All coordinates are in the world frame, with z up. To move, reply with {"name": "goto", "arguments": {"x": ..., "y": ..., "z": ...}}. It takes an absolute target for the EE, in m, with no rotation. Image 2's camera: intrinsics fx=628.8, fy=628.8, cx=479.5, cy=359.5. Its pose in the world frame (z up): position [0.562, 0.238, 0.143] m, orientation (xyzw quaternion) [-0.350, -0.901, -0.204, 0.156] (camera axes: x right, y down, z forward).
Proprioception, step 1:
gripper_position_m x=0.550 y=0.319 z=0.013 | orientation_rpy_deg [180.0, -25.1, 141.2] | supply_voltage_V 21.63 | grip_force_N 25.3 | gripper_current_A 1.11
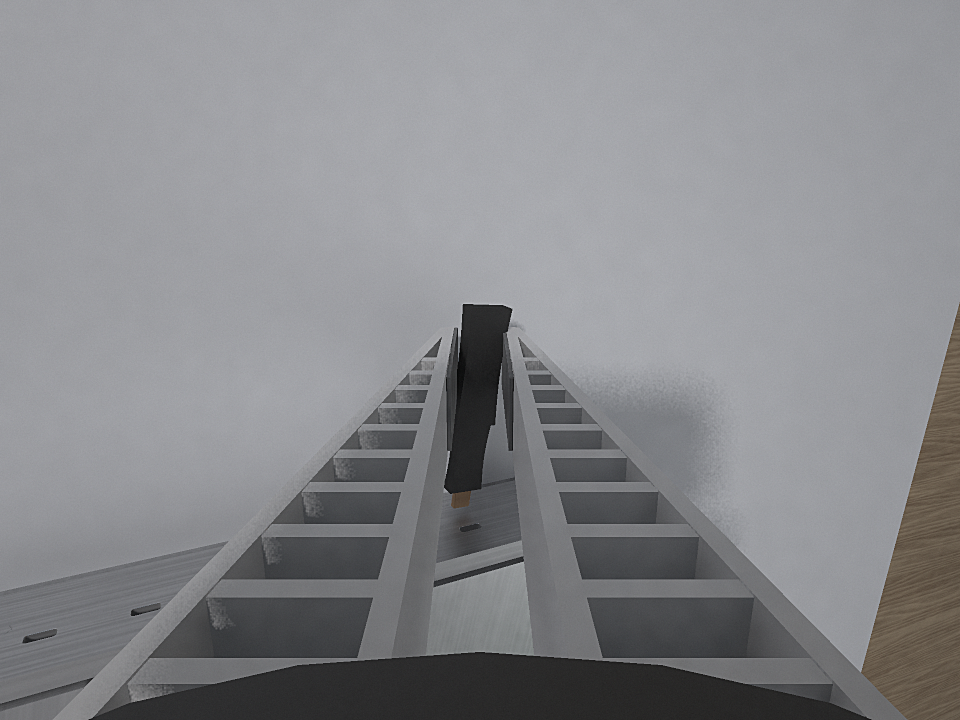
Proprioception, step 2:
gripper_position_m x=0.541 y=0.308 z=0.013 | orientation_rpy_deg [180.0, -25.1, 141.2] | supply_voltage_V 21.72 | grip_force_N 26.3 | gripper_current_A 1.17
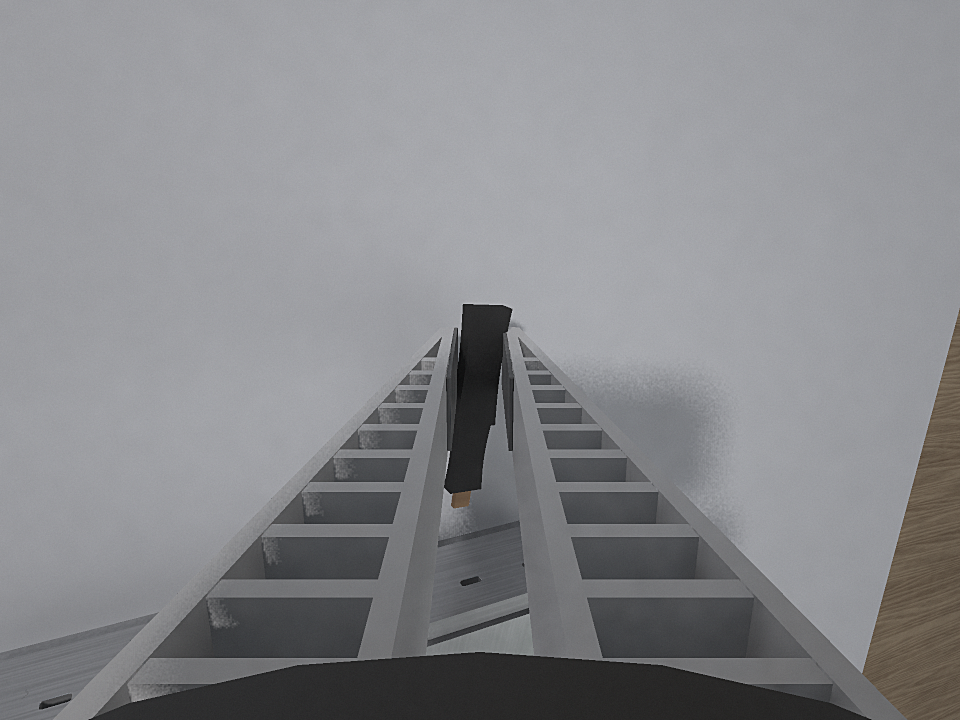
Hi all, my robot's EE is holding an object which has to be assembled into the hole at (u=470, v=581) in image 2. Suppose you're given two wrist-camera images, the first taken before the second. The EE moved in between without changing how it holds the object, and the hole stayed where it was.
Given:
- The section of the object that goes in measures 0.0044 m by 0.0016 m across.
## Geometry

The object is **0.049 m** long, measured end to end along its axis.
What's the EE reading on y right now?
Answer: 0.308
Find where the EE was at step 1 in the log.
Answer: x=0.550 y=0.319 z=0.013
